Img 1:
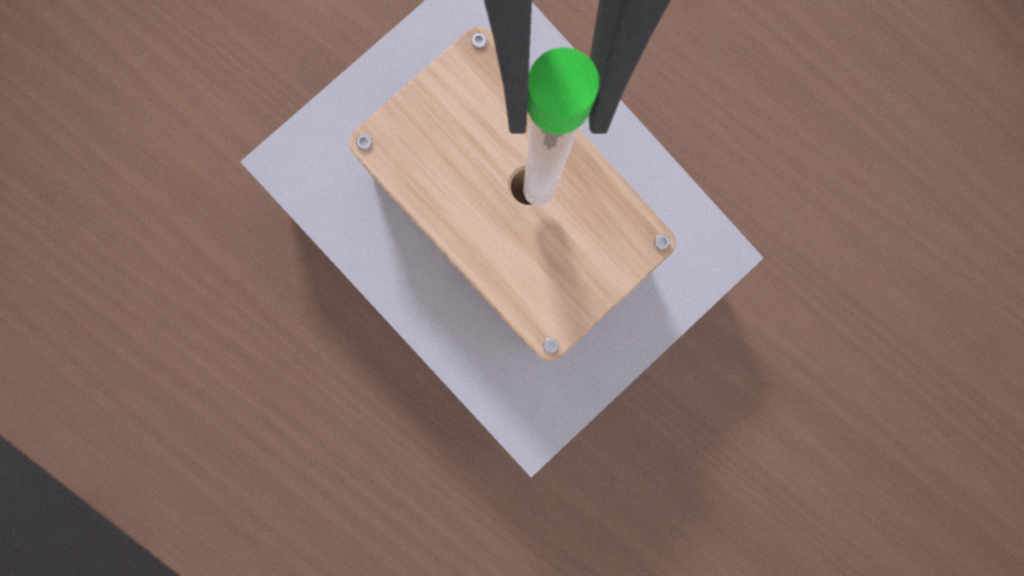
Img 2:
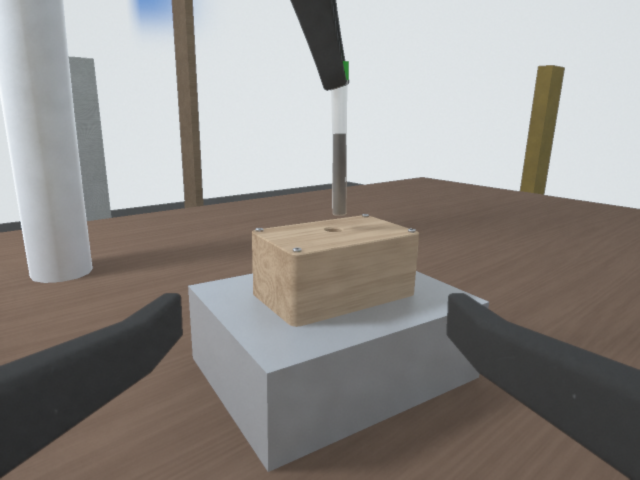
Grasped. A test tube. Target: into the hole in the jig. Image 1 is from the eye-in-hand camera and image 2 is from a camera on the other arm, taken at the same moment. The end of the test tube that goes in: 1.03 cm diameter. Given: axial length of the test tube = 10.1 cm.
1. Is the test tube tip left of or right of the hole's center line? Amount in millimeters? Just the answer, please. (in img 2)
Right, 3.5 mm
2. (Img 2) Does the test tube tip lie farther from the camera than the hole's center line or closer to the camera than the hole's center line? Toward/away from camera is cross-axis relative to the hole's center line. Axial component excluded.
Farther
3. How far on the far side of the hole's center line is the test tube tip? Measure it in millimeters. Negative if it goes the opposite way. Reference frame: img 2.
2.1
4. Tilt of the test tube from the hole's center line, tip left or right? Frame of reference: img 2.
Right
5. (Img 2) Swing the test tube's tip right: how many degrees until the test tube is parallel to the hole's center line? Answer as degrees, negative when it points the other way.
-2
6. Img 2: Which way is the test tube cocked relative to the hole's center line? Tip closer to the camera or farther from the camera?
Farther
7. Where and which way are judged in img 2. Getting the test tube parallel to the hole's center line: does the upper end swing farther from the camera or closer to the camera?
Farther
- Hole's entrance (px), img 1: (528, 186)
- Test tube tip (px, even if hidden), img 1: (539, 190)
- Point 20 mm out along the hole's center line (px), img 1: (534, 175)
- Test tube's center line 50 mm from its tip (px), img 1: (547, 153)
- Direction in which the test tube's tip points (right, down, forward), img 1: [0.00, 0.05, 1.00]
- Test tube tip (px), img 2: (339, 214)
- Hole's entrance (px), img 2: (334, 229)
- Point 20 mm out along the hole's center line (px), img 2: (334, 202)
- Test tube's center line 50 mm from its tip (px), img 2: (339, 143)
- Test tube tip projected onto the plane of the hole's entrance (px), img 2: (338, 228)
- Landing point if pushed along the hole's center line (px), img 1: (536, 195)
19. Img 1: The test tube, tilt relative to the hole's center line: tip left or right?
Right
